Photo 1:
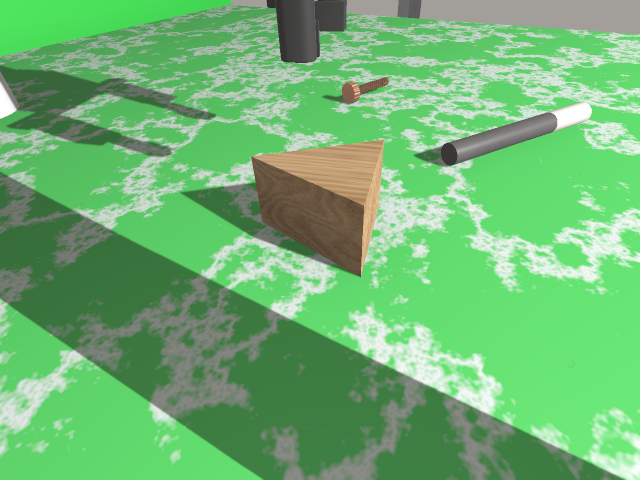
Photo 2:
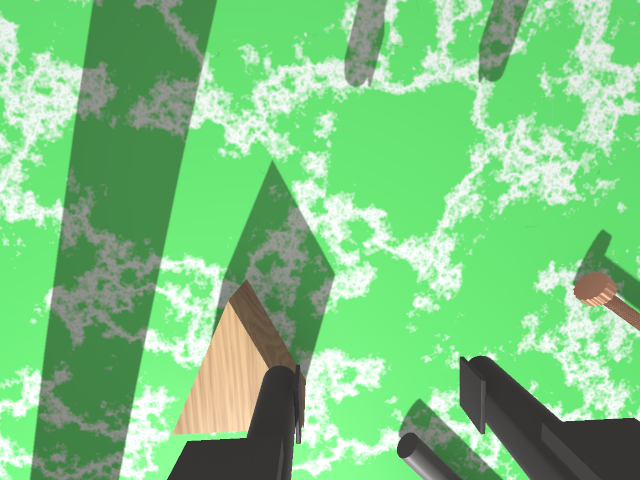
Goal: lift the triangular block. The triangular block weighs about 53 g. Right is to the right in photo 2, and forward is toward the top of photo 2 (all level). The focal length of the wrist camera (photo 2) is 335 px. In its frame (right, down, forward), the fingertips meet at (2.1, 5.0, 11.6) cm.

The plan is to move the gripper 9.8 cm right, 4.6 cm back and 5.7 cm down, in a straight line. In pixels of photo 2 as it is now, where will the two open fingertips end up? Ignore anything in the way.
(488, 408) and (589, 403)

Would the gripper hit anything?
No.
